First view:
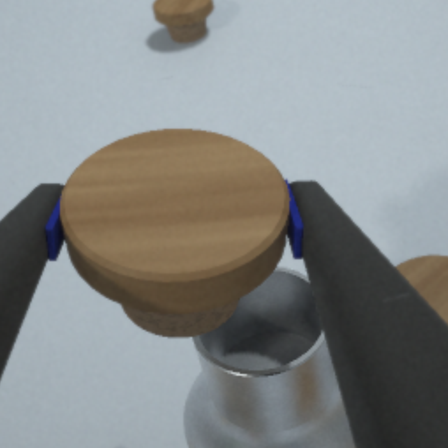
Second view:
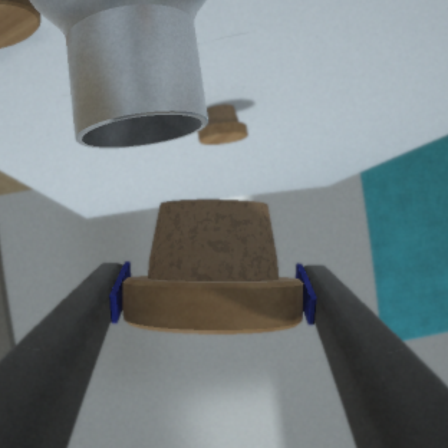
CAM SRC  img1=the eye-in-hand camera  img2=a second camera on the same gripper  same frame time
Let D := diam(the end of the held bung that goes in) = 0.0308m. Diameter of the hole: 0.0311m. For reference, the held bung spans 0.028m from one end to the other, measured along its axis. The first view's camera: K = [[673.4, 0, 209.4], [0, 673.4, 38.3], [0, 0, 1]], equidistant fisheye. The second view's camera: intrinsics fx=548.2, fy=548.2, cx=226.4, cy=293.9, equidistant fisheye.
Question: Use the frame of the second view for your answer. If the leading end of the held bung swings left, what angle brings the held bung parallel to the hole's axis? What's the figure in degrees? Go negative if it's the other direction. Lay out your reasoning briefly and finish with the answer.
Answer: Leading end at [213, 204]
20 mm back along its center line: [213, 287]
If it were straight, that would be at [225, 287]
The difference has a component of 12.5 px left
At about 4.17 px/mm, that's 12.5 / 4.17 = 3.0 mm
Its tail end leans asin(3.0 / 20) = 9° that way, so its leading end points right
Final answer: 9

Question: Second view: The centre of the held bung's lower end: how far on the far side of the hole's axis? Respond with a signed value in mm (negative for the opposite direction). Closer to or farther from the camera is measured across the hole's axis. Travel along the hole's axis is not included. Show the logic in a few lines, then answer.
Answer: The second view: leading end at [213, 204], hole at [142, 132]
The first view: leading end at [179, 290], hole at [260, 317]
Let g be the gap along the axis, d the offset away from the second view's camera, and s the offset to the right in the second view
s ≈ 15.2 mm
In the second view it looks 19.2 mm out along the axis: 0.97 g + 0.24 d - 0.01 s = 19.2
In the first view it looks 8.6 mm out along the axis: 0.62 g + 0.78 d + 0.09 s = 8.6
Solving: g = 22.0 mm, d = -8.2 mm
Final answer: -8.2
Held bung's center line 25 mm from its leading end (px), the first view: [174, 204]
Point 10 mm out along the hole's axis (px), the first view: [256, 291]
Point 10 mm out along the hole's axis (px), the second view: [147, 169]
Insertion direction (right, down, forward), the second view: [-0.14, -0.99, -0.08]
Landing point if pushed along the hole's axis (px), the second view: [201, 116]
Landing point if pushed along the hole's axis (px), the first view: [197, 348]

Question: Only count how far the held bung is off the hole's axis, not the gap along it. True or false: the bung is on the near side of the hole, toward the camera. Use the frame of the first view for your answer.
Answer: True

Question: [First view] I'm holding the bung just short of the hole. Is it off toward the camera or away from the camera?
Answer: It's off toward the camera.
